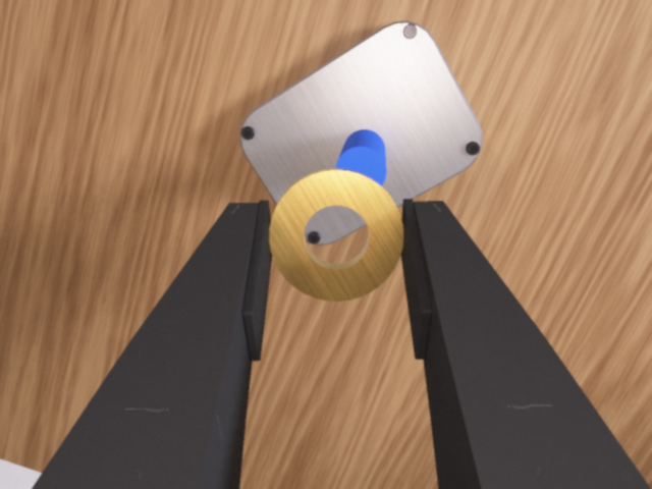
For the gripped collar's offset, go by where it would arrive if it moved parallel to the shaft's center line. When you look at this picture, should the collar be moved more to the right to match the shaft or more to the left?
right

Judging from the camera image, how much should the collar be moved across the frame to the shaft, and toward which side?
6 mm toward the right

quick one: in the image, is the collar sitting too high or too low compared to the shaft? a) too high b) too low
b

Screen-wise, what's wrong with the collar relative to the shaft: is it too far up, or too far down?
It's too far down on the screen.

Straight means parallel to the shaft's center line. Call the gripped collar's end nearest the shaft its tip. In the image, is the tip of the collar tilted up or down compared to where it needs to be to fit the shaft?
down

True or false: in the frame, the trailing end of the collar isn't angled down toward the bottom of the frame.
True

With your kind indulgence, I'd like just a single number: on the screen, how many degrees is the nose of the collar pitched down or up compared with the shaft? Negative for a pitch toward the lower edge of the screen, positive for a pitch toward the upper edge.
-4°

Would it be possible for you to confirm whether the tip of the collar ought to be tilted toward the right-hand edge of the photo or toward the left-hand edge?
It ought to be tilted toward the right-hand edge.

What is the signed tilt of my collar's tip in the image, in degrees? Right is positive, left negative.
-5°

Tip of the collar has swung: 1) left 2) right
1
